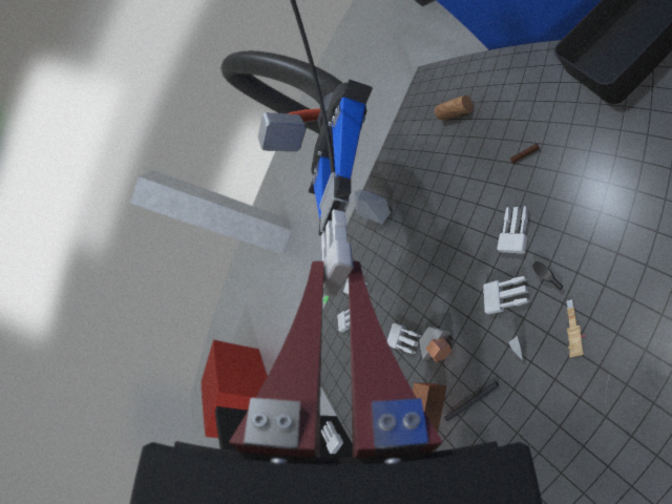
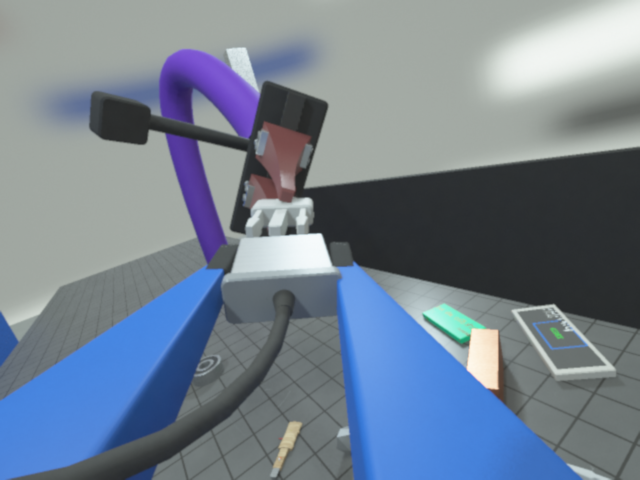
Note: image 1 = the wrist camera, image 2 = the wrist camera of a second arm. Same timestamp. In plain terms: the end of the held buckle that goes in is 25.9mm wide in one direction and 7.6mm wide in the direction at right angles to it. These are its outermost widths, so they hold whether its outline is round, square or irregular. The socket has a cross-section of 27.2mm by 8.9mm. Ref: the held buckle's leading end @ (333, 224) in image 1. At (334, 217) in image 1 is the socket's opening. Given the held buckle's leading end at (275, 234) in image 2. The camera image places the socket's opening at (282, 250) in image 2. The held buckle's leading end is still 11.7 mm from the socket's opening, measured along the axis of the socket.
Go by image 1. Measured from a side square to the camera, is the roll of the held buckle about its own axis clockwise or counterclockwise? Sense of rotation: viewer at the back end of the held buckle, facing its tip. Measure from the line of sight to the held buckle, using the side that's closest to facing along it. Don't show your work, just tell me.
Clockwise

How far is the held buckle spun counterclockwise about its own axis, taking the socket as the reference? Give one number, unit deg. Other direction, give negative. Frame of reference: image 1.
-1

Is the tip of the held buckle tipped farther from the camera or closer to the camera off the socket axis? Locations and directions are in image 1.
Closer

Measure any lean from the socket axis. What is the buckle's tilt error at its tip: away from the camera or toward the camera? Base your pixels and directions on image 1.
The tip is off by 6° toward the camera.

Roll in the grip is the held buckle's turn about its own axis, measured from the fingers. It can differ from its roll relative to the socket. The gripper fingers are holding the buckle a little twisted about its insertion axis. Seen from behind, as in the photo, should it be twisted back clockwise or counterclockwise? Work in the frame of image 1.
Counterclockwise

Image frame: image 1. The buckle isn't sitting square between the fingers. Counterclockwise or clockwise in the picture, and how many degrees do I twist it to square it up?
Counterclockwise, 19°

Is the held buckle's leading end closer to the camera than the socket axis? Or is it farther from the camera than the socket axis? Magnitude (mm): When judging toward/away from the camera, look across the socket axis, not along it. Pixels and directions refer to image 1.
Closer, 3.1 mm

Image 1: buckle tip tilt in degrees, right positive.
-2

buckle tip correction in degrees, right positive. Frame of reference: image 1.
2

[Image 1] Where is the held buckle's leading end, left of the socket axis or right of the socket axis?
Left

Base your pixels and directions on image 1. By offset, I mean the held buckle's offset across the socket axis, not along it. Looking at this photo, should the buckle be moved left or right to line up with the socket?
It should be moved right.
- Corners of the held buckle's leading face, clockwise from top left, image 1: (333, 209), (345, 212), (332, 237), (321, 235)
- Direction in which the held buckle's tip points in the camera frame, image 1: [-0.03, -0.74, 0.67]
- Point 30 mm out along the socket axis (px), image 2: (282, 223)
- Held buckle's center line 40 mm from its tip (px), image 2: (284, 210)
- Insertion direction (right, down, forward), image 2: [0.12, 0.38, -0.92]
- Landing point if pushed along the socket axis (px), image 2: (275, 246)
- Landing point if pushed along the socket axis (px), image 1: (333, 213)

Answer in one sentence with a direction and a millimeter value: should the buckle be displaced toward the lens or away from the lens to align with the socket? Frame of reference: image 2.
It should be displaced 1.5 mm away from the lens.

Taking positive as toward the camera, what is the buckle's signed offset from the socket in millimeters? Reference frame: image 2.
+1.5 mm

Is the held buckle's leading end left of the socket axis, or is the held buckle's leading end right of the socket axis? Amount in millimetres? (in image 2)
Left, 2.8 mm

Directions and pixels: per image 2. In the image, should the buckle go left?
No
